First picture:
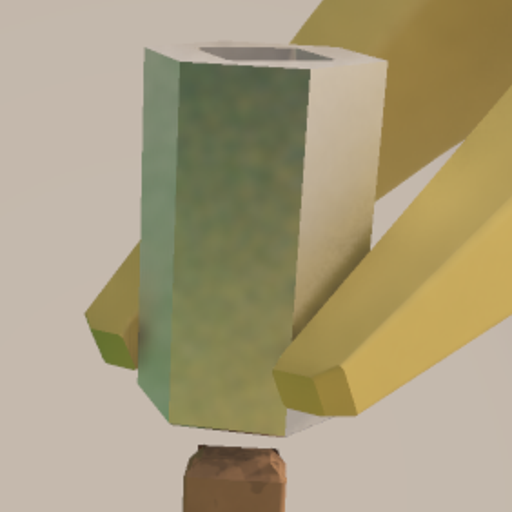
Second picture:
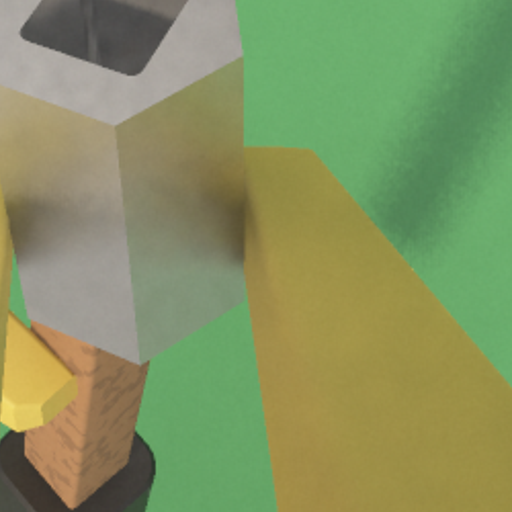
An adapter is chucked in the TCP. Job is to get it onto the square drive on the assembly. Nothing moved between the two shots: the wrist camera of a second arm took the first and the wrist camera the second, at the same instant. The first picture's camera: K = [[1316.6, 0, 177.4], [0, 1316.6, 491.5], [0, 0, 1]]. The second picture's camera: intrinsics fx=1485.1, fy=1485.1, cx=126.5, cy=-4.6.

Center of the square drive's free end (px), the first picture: (237, 453)
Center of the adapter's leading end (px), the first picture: (244, 398)
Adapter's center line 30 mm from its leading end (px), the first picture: (262, 77)
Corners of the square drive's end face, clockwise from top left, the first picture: (198, 443), (278, 447), (278, 464), (193, 459)
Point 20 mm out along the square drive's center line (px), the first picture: (248, 239)
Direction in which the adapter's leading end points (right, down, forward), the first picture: [-0.03, 0.91, 0.41]
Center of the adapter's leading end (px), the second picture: (132, 258)
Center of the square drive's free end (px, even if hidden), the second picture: (103, 248)
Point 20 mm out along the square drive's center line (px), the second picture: (118, 138)
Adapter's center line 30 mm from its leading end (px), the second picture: (109, 29)
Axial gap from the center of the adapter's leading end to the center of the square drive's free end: 4.7 mm
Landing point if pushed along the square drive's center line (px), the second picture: (129, 281)
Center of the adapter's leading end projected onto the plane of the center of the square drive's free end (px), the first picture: (242, 445)
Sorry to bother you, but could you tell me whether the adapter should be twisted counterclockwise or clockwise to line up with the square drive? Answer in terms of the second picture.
Clockwise
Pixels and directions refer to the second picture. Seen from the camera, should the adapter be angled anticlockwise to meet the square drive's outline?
No
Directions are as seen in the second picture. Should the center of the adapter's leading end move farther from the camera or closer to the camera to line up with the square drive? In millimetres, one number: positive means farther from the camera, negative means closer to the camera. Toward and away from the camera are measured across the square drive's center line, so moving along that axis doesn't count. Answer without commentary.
2.8
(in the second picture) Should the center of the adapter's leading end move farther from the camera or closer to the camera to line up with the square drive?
Farther
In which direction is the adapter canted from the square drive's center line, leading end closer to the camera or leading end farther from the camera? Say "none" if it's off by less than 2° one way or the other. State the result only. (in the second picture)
Closer
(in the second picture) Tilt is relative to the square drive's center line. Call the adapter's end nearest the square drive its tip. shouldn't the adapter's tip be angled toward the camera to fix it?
no
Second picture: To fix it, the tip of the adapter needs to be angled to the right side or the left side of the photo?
It needs to be angled to the left side.
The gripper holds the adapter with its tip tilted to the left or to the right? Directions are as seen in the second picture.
The tip is tilted to the right.
